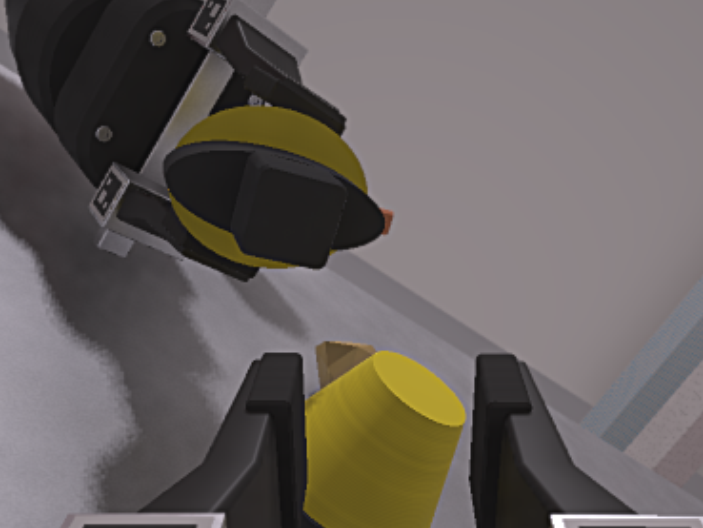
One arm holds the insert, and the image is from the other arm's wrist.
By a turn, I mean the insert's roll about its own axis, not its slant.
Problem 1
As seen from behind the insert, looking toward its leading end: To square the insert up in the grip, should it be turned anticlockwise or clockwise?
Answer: Anticlockwise
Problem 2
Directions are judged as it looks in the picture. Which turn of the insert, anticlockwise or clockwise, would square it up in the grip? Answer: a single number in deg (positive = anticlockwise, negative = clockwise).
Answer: -16
